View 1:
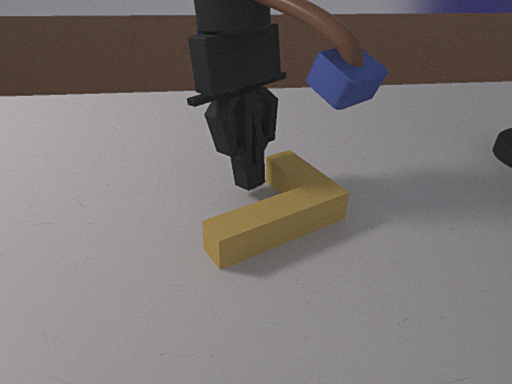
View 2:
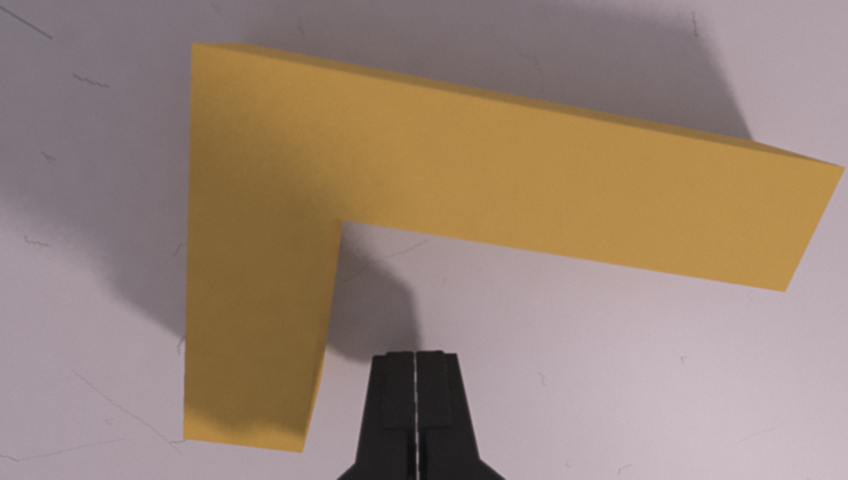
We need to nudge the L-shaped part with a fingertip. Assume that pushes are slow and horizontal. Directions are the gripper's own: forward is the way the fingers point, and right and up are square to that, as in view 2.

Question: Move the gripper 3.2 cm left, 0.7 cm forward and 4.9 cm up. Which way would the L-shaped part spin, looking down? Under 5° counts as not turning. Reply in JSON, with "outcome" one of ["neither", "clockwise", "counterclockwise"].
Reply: {"outcome": "clockwise"}
